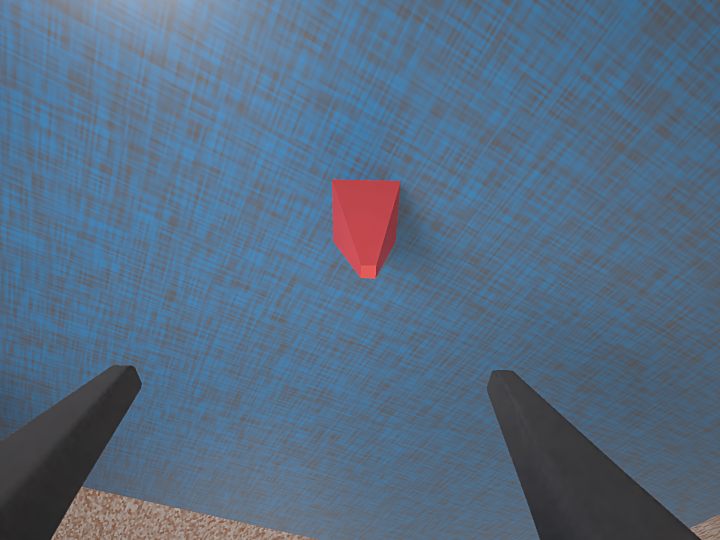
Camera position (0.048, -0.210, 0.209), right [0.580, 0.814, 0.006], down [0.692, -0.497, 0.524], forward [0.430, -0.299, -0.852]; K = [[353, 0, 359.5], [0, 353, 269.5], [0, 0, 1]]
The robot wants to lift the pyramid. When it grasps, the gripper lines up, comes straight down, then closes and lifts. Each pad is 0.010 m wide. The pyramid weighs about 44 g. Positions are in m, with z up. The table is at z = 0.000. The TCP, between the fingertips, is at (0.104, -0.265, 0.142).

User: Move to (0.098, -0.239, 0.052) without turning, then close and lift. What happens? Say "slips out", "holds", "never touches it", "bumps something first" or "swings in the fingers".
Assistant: never touches it

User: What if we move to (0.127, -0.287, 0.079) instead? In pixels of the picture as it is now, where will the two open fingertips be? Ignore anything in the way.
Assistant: (220, 319) and (424, 322)

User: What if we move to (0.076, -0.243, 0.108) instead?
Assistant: (163, 208) and (480, 215)
